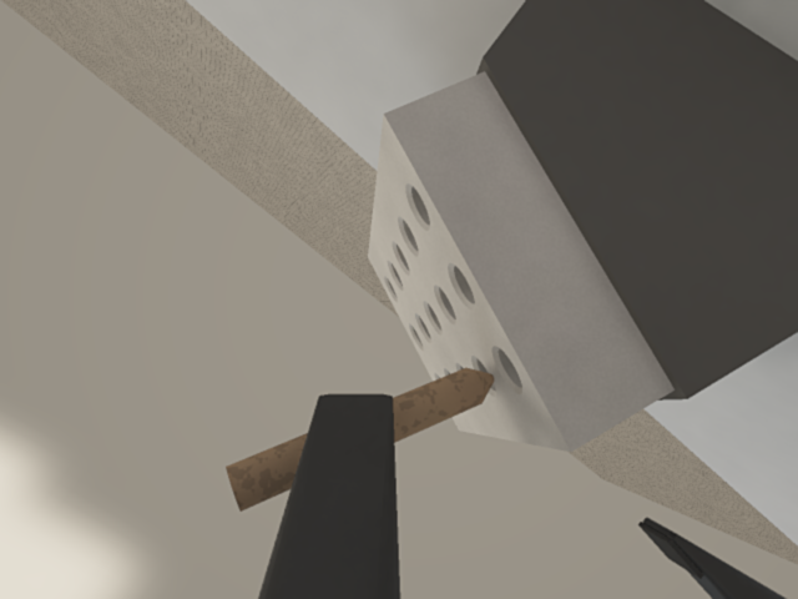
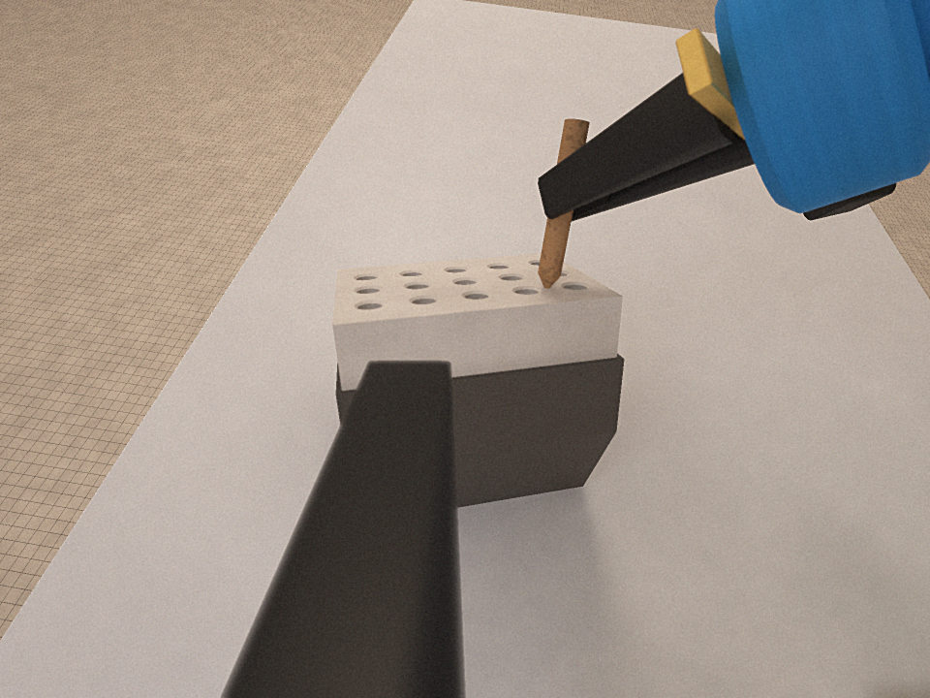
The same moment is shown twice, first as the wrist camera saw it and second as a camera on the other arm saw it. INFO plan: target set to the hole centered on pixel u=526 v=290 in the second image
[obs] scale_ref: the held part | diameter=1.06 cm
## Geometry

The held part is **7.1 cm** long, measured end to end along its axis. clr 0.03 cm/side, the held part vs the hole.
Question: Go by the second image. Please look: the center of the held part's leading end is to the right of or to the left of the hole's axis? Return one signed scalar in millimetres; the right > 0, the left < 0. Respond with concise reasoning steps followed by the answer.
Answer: Leading end at (546, 288), hole at (526, 290)
Gap along the axis ≈ 0.4 mm
Pushed straight in, it lands at (546, 288)
Its miss has a component of 19.8 px to the right
Scale that way ≈ 2.19 px/mm
Offset = 19.8 / 2.19 = 9.0 mm
Final answer: 9.0
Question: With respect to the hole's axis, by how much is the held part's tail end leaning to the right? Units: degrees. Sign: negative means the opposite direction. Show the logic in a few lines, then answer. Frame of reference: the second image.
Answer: Leading end at (546, 288)
50 mm back along its center line: (567, 174)
If it were straight, that would be at (550, 173)
The difference has a component of 17.2 px to the right
At about 2.37 px/mm, that's 17.2 / 2.37 = 7.3 mm
Its tail end leans asin(7.3 / 50) = 8° that way, so its leading end points to the left
Final answer: 8
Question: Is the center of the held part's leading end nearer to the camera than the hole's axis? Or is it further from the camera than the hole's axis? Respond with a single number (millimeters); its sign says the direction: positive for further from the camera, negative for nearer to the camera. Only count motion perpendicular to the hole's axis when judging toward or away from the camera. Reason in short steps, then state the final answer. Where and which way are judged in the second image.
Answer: The second image: leading end at (546, 288), hole at (526, 290)
The first image: leading end at (492, 377), hole at (483, 375)
Let g be the gap along the axis, d the offset away from the second image's camera, and s the offset to the right in the second image
s ≈ 9.1 mm
In the second image it looks 1.0 mm out along the axis: 0.96 g + 0.29 d - 0.01 s = 1.0
In the first image it looks 1.6 mm across the axis (down is positive): -0.92 d + 0.4 s = 1.6
Solving: g = 0.5 mm, d = 2.2 mm
Final answer: 2.2
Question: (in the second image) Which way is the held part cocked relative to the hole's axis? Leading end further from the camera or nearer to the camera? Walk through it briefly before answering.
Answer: If it were straight, the held part would be seen about 73° from end-on
It's seen about 83° from end-on
Its tail end leans 83 - 73 = 10° further from the camera, so its leading end points nearer to the camera
Final answer: Nearer
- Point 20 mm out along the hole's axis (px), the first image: (423, 408)
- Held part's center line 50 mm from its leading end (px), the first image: (321, 451)
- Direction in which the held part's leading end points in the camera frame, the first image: [0.89, -0.30, 0.35]
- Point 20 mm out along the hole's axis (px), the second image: (527, 246)
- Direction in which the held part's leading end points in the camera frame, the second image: [-0.14, 0.95, 0.27]
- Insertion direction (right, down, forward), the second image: [0.03, 0.92, 0.40]
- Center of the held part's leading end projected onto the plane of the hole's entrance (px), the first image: (493, 377)
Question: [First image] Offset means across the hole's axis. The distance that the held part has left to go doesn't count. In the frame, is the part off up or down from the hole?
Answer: down
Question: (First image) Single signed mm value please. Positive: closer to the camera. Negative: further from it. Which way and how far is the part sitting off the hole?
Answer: 9.2
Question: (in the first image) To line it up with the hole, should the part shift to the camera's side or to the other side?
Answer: the other side
